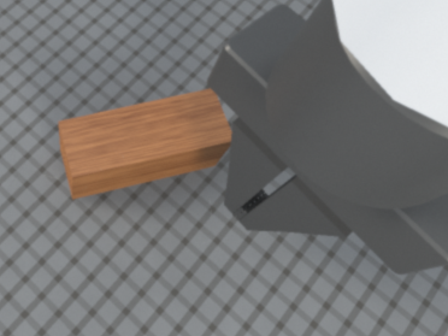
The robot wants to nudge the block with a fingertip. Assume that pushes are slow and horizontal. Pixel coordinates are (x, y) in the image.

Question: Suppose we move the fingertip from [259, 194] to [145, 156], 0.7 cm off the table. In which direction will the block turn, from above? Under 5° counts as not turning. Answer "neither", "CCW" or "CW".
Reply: CCW
